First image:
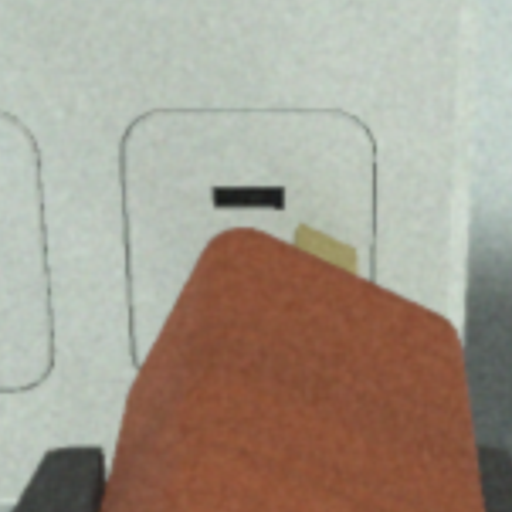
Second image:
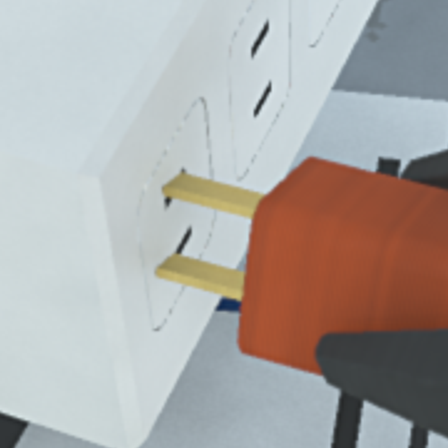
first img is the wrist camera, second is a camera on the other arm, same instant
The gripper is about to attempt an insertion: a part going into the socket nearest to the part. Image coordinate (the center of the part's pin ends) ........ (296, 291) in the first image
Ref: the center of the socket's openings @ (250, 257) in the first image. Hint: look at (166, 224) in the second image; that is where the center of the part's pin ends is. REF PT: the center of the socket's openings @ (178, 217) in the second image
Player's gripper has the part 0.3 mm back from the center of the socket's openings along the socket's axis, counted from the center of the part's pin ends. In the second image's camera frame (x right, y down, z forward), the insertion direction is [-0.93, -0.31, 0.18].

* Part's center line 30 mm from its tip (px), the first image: (287, 450)
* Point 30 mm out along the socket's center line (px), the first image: (237, 404)
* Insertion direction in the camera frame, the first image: [0.01, -0.46, 0.89]
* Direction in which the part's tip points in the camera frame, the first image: [0.02, -0.48, 0.88]
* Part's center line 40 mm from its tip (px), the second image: (426, 294)
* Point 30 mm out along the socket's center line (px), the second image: (367, 273)
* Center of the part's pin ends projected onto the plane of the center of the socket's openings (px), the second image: (164, 223)
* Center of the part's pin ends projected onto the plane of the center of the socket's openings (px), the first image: (296, 289)
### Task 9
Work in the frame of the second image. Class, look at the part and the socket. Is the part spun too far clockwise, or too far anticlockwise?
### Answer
clockwise
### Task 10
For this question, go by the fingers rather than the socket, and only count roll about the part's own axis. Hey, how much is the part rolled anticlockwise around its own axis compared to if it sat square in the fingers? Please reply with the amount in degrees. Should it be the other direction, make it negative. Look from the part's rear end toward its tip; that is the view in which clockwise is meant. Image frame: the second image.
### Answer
-27
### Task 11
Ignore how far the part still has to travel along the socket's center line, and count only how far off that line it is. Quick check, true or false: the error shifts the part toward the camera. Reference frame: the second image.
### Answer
True
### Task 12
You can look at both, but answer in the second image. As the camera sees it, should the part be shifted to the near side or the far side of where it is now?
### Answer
the far side
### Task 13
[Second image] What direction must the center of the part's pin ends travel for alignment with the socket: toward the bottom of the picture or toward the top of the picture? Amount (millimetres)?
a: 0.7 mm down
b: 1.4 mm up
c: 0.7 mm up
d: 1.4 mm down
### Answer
b
